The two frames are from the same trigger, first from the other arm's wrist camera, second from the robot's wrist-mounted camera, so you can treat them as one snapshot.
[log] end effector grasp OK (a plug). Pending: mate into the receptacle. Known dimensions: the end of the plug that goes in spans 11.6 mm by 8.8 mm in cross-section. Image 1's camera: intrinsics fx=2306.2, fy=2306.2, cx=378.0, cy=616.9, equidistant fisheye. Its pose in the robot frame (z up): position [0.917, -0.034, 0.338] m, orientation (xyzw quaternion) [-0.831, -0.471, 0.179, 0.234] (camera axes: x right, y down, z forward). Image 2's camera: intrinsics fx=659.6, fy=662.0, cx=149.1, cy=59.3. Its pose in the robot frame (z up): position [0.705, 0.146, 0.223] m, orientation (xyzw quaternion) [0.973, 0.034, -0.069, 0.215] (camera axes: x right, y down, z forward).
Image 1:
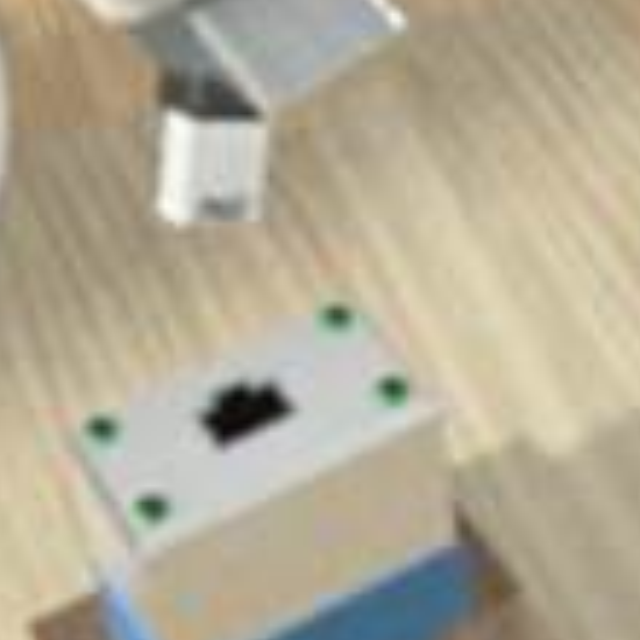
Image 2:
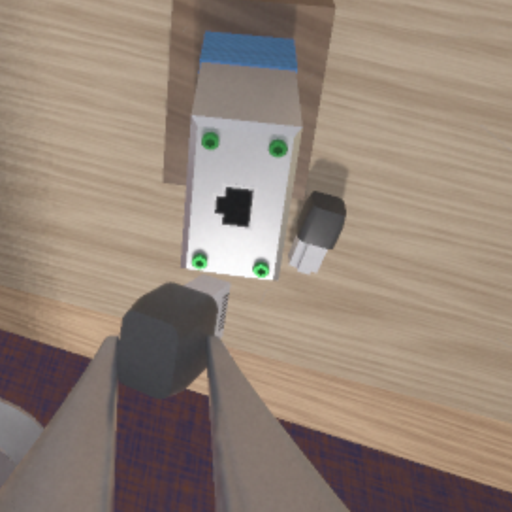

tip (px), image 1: (208, 218)
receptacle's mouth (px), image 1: (246, 414)
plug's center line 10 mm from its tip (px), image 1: (216, 147)
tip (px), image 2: (213, 304)
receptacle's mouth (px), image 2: (237, 207)
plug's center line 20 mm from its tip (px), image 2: (174, 332)
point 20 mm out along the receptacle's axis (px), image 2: (235, 258)
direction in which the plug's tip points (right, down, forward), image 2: [0.45, 0.06, 0.89]
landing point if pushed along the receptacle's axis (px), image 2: (221, 200)
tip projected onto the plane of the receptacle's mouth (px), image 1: (241, 390)
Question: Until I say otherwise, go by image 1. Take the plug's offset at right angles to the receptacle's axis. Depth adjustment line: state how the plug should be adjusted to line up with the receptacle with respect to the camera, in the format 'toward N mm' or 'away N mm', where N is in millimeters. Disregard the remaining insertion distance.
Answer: toward 4.6 mm
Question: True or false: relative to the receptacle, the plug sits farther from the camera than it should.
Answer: True
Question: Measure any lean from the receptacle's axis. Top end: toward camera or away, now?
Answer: away
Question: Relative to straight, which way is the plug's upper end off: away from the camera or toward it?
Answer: Its upper end is off away from the camera.
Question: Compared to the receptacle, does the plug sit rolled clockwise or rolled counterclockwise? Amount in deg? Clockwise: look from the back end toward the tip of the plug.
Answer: 1.3° counterclockwise
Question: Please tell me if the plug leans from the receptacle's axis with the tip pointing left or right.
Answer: left
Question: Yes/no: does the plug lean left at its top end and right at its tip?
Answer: no
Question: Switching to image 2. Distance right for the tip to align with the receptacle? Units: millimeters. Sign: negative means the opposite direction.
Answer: 4.3
